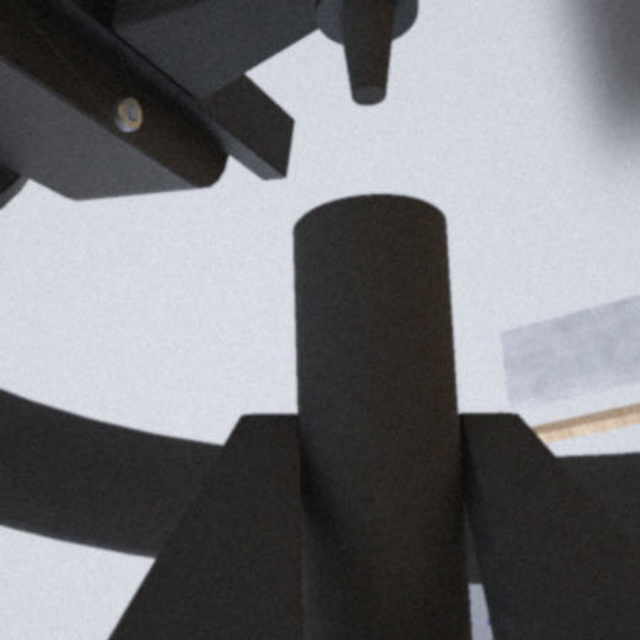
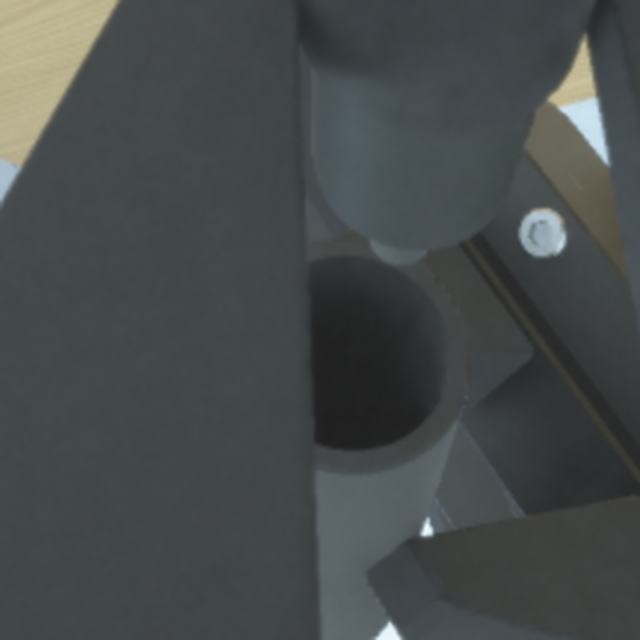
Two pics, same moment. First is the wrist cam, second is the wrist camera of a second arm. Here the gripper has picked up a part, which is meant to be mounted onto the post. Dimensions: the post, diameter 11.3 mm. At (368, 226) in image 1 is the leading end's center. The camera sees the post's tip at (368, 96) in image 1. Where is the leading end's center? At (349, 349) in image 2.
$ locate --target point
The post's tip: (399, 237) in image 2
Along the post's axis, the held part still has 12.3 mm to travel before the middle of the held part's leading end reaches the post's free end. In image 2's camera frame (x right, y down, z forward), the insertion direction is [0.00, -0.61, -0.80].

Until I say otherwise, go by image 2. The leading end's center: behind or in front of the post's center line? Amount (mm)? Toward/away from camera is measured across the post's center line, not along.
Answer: 1.7 mm in front
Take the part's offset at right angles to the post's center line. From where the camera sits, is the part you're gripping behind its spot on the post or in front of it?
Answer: In front
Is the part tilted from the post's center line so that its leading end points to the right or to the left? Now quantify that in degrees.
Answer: 1 degree right
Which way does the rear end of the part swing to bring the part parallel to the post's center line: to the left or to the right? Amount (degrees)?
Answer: 1 degree right
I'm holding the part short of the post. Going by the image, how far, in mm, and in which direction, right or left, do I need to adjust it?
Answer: 1.9 mm, right
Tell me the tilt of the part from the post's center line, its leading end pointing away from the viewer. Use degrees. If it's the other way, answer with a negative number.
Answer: -1
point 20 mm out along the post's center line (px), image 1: (374, 292)
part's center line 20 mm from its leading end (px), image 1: (377, 427)
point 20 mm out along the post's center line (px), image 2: (376, 376)
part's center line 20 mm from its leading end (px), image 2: (331, 459)
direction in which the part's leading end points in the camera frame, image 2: [0.01, -0.59, -0.80]
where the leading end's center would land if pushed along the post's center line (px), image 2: (360, 259)
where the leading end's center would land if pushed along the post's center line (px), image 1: (365, 111)
